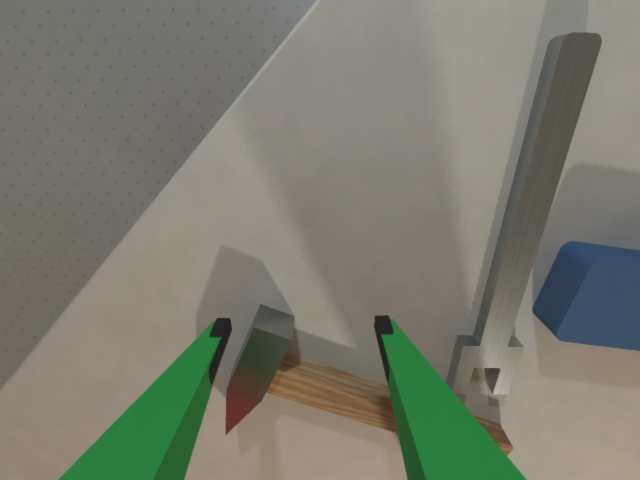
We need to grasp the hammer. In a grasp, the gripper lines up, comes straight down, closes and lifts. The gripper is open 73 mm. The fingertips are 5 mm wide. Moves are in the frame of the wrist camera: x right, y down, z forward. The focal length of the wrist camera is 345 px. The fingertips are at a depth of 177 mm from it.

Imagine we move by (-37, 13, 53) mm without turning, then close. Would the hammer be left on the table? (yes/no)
yes

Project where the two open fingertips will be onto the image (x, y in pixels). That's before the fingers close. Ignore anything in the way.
(196, 324) and (305, 322)

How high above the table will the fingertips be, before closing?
16 mm
